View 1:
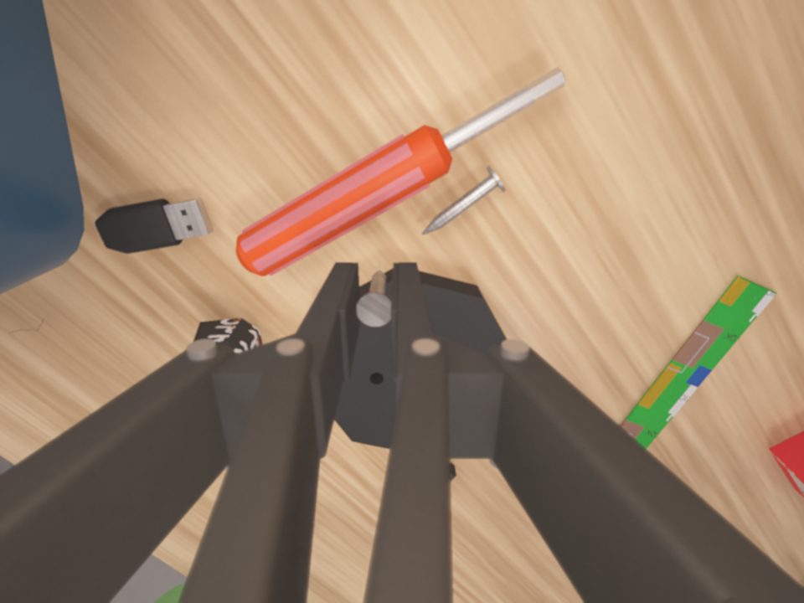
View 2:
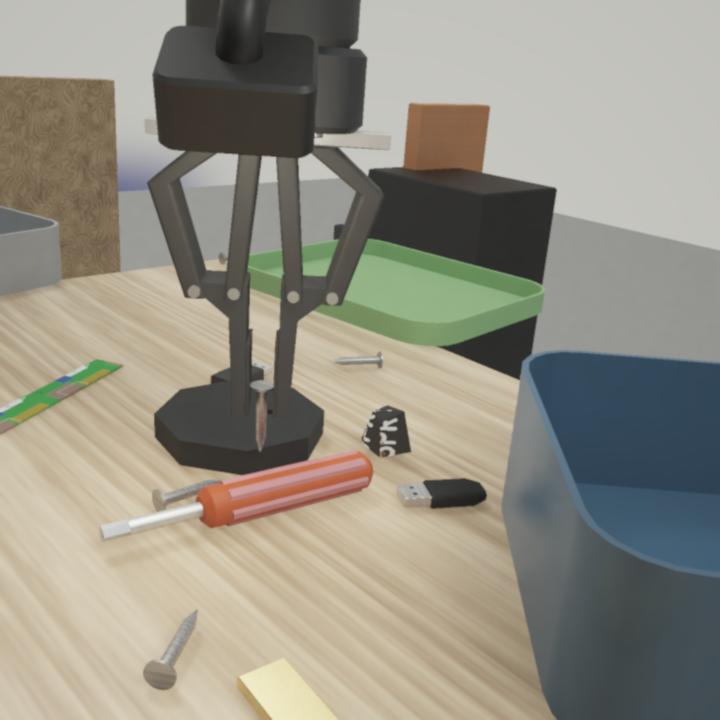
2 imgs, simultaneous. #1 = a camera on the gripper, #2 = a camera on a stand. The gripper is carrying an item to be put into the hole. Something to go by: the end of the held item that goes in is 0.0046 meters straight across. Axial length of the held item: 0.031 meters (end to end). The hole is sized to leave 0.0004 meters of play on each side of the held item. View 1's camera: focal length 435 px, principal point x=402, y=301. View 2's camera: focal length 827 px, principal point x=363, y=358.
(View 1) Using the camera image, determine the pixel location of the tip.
x=380, y=270

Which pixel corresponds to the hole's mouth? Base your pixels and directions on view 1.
x=376, y=378

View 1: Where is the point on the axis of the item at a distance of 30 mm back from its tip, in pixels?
x=375, y=308

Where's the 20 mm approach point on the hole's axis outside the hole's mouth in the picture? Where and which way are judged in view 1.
x=373, y=412

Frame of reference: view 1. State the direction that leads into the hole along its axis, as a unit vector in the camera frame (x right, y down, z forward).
[0.00, -0.41, 0.91]

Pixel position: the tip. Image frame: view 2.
x=260, y=451

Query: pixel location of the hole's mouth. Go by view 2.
x=269, y=411

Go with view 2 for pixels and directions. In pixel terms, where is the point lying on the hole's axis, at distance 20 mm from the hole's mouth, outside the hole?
x=271, y=373

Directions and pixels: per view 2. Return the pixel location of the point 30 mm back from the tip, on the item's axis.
x=262, y=386

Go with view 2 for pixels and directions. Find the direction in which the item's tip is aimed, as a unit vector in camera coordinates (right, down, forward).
[-0.07, 0.93, 0.35]

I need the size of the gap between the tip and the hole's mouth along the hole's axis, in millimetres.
2 mm

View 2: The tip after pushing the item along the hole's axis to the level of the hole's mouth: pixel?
x=260, y=454

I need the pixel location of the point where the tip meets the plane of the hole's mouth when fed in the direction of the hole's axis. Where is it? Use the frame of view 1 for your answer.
x=380, y=268

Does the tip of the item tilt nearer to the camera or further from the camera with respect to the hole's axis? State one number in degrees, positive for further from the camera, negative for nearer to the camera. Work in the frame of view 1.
0

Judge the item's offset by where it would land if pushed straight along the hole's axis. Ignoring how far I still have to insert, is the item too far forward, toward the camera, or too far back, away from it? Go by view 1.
It's too far forward.

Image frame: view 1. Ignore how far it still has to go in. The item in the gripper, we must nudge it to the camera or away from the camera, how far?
Away from the camera, 44 mm.
